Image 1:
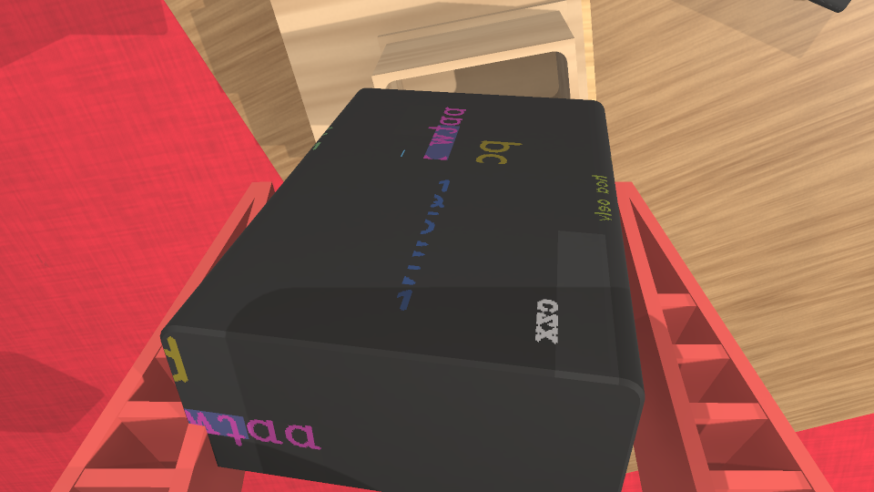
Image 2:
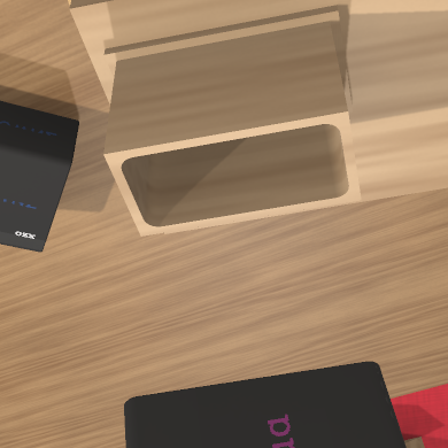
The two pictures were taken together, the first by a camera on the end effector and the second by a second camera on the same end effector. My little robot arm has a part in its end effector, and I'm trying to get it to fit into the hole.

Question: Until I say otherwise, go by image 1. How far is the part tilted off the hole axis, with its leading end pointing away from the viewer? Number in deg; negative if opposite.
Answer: -1
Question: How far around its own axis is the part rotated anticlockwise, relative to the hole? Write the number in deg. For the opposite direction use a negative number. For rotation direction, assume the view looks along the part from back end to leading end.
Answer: -11
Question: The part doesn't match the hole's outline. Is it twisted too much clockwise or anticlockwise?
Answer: clockwise
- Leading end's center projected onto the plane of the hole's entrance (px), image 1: (475, 70)
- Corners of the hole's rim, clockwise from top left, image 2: (117, 160), (338, 121), (350, 195), (147, 228)
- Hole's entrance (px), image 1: (479, 109)
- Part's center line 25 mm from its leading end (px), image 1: (451, 227)
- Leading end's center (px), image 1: (475, 146)
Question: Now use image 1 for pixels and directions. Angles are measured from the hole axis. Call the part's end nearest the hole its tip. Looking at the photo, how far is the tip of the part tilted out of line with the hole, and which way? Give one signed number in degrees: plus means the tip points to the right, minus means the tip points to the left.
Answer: 7°
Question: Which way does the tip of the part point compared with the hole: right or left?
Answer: Right
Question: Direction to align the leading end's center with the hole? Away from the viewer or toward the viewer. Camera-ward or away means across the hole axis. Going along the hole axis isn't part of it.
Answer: Away
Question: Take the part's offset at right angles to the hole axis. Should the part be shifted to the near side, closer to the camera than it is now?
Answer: No
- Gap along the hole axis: 41.4 mm
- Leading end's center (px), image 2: (253, 408)
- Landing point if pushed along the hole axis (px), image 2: (244, 209)
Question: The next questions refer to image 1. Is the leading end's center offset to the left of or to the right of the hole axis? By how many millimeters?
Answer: 0.8 mm left
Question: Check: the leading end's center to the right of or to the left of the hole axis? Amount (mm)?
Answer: 0.8 mm left
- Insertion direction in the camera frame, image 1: [0.05, -0.53, 0.84]
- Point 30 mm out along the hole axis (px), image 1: (480, 165)
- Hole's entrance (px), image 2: (237, 178)
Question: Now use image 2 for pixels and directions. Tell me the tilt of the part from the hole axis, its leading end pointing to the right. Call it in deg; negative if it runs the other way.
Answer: -7
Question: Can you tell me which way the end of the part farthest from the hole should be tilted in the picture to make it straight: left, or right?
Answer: Left
